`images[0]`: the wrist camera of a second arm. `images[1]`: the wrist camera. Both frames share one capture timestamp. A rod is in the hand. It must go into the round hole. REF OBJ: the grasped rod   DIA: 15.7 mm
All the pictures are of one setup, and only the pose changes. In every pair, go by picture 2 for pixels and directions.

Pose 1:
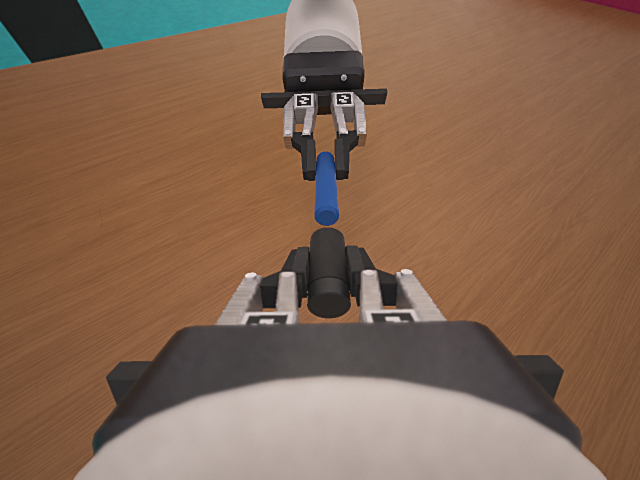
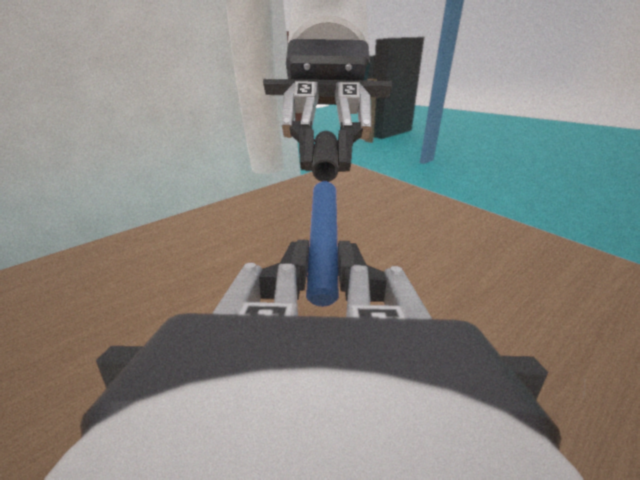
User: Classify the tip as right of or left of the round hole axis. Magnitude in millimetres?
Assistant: 0.0 mm
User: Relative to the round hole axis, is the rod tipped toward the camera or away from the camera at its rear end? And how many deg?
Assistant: 0.0 degrees
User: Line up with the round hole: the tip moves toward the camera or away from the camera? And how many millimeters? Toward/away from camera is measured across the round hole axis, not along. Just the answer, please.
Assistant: 0.0 mm

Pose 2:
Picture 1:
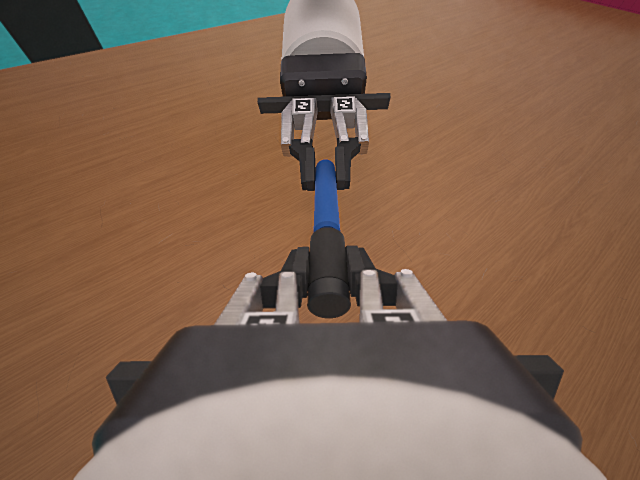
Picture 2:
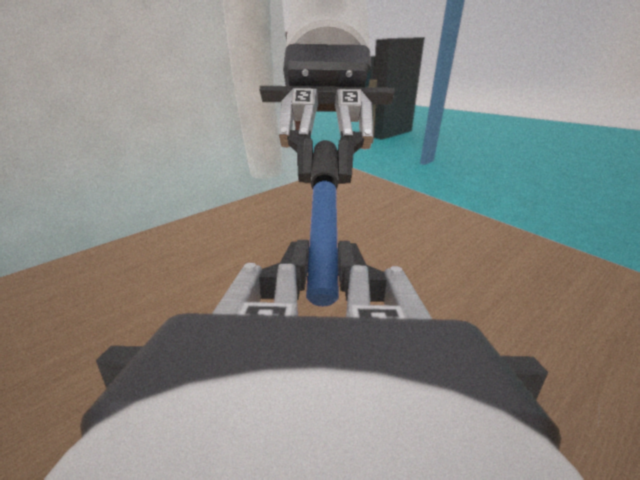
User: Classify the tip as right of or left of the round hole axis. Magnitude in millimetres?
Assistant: 0.1 mm right
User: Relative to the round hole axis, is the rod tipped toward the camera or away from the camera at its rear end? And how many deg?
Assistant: 0.0 degrees
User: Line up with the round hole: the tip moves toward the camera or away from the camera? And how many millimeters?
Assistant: 0.1 mm away

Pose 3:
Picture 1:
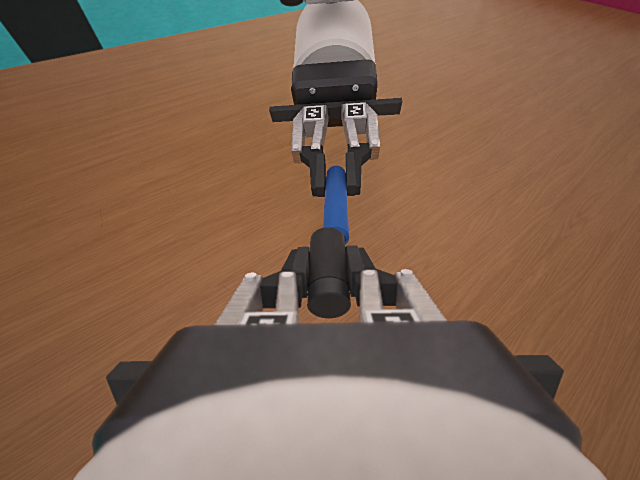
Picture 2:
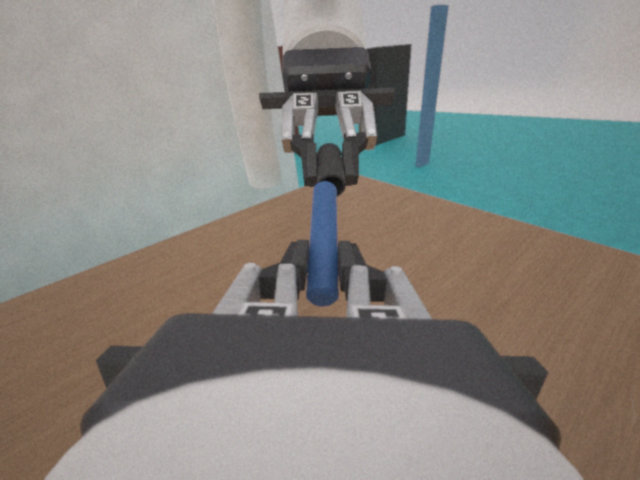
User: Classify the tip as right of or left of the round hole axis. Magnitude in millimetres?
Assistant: 4.7 mm left
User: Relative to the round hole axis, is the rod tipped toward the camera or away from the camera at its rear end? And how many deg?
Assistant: 1.6 degrees away
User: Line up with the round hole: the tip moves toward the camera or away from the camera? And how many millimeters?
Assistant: 0.7 mm toward

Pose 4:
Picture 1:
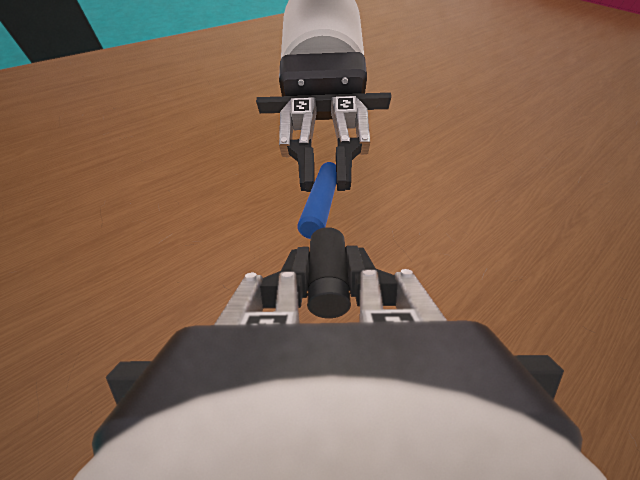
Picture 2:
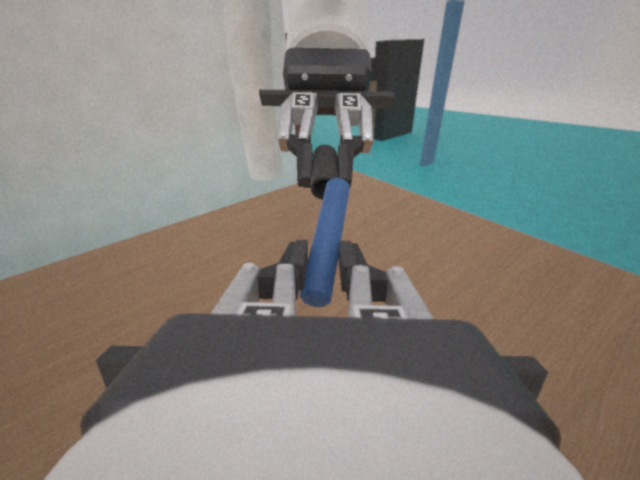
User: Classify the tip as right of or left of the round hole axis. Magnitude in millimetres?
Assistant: 9.7 mm right
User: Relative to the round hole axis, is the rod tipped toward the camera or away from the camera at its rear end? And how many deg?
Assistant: 3.8 degrees away
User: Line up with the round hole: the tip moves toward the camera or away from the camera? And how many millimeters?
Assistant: 4.9 mm away

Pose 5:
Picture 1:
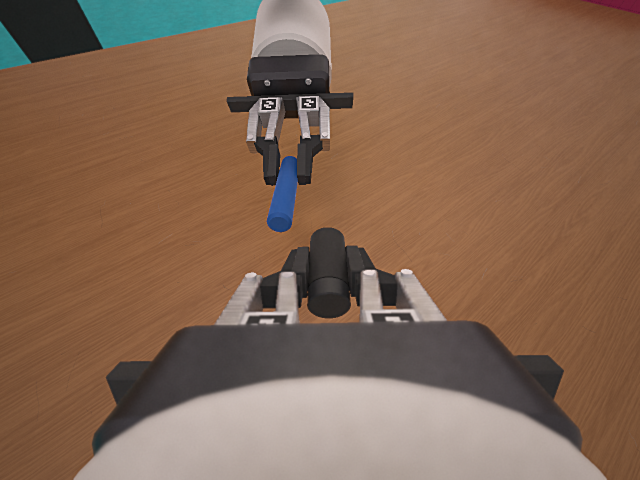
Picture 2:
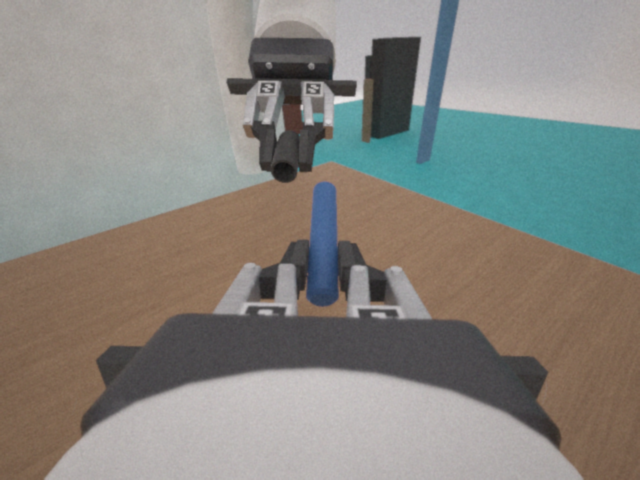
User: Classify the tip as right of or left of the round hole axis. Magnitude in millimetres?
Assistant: 29.7 mm right
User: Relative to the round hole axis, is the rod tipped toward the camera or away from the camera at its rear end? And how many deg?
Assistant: 0.0 degrees

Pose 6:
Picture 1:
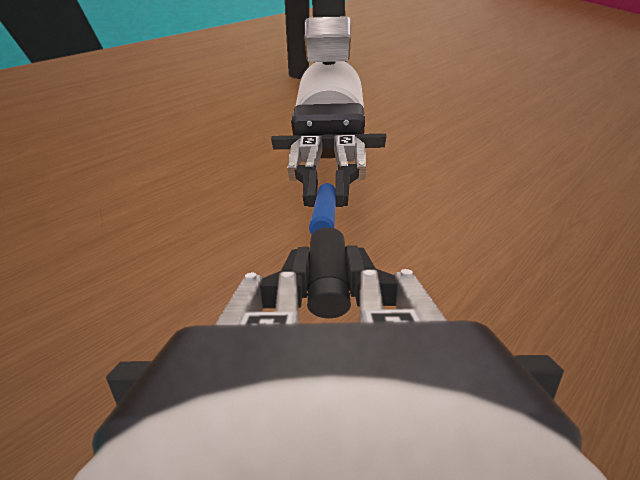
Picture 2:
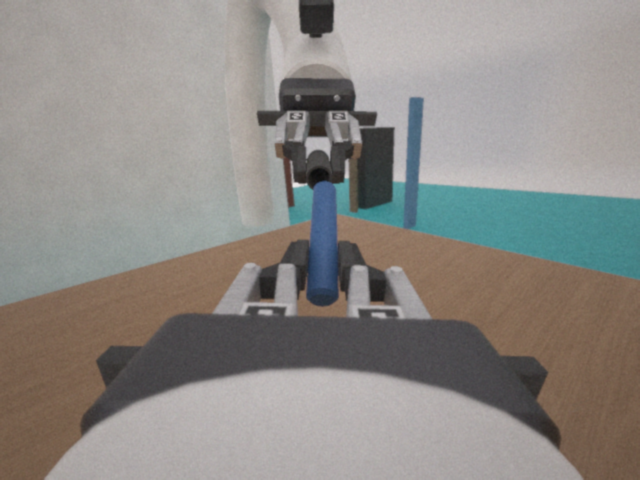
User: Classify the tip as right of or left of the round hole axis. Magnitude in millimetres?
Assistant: 3.1 mm right
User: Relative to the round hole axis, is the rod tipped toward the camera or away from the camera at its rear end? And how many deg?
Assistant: 14.8 degrees away
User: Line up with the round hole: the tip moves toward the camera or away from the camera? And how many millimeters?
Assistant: 2.8 mm toward
